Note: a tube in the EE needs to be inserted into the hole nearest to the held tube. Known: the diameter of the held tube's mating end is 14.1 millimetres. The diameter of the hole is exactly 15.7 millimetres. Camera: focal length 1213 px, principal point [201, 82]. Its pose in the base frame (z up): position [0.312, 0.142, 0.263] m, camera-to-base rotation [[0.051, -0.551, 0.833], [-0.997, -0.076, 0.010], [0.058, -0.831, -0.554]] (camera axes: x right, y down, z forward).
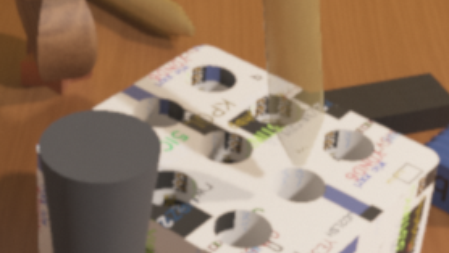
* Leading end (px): [299, 163]
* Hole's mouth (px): [297, 184]
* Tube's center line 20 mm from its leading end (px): [295, 93]
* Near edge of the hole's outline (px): [295, 202]
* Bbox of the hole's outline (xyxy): [269, 167, 326, 203]
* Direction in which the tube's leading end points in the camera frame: [0.07, 0.93, 0.35]
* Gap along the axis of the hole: 11.5 mm
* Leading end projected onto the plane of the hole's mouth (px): [294, 197]
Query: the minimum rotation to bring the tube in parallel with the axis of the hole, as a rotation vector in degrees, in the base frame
[8, -13, 0]
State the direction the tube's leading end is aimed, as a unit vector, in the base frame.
[-0.22, -0.14, -0.97]
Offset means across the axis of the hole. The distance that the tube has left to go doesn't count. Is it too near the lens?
Yes
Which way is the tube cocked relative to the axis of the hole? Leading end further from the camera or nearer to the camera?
Nearer
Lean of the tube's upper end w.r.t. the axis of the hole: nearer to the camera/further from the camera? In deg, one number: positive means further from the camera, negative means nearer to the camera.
12
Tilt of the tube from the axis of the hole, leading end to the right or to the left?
Right
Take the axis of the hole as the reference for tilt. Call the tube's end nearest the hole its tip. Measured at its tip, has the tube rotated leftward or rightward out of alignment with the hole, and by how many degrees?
Rightward, 9°
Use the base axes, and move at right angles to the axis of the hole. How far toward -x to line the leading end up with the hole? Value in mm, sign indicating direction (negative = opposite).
-5.6
